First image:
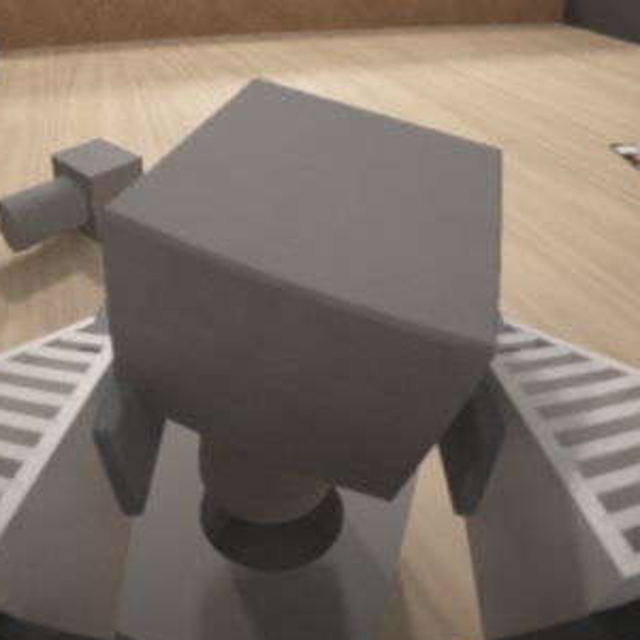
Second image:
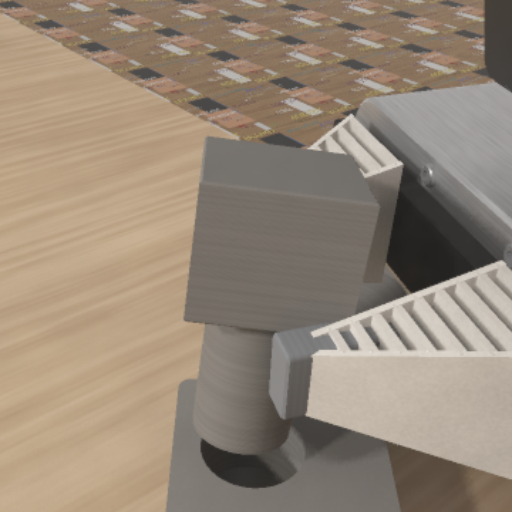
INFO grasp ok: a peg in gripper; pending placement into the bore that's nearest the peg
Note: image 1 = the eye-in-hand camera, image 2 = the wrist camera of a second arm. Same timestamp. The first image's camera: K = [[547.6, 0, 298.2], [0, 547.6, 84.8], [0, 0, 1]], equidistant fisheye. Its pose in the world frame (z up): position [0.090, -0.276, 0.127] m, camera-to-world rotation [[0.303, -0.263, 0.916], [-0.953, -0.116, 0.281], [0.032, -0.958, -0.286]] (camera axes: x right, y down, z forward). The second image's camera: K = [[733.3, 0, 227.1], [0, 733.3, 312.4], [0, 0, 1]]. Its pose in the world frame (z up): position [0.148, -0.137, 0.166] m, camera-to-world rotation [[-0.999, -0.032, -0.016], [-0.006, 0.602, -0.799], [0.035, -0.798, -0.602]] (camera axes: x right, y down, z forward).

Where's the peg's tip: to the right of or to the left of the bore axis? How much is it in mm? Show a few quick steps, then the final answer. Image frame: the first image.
Lower end at (265,464), bore at (271,511)
Gap along the axis ≈ 10.2 mm
Pushed straight in, it lands at (266,493)
Its miss has a component of 5.6 px to the left
Scale that way ≈ 5.66 px/mm
Offset = 5.6 / 5.66 = 1.0 mm
=> Left, 1.0 mm
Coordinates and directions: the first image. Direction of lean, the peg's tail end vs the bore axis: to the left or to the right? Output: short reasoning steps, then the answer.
Lower end at (265,464)
50 mm back along its center line: (321,261)
If it were straight, that would be at (264,219)
The difference has a component of 54.8 px to the right
At about 9.08 px/mm, that's 54.8 / 9.08 = 6.0 mm
Its tail end leans asin(6.0 / 50) = 7° that way, so its lower end points to the left
=> Right
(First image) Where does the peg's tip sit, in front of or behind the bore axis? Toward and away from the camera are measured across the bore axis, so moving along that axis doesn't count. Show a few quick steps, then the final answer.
The first image: lower end at (265,464), bore at (271,511)
The second image: lower end at (241,423), bore at (252,446)
Let g be the gap along the axis, d the offset away from the first image's camera, and s the offset to the right in the first image
s ≈ -1.0 mm
In the first image it looks 8.3 mm out along the axis: 0.48 g + 0.88 d + 0.01 s = 8.3
In the second image it looks 5.1 mm out along the axis: 0.68 g - 0.31 d + 0.67 s = 5.1
Solving: g = 10.2 mm, d = 3.9 mm
=> Behind
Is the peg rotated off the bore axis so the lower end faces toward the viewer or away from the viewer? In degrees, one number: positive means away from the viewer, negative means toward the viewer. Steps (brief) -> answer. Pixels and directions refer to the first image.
If it were straight, the peg would be seen about 34° from end-on
It's seen about 26° from end-on
Its tail end leans 34 - 26 = 8° toward the viewer, so its lower end points away from the viewer
=> 8
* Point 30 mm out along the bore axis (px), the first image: (271,412)
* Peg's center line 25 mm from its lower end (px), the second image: (257,329)
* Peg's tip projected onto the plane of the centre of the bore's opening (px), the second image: (239,453)
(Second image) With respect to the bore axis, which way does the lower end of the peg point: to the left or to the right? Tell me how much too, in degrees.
Left, 5°
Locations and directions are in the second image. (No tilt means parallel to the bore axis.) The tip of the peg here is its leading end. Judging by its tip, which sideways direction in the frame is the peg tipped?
Left
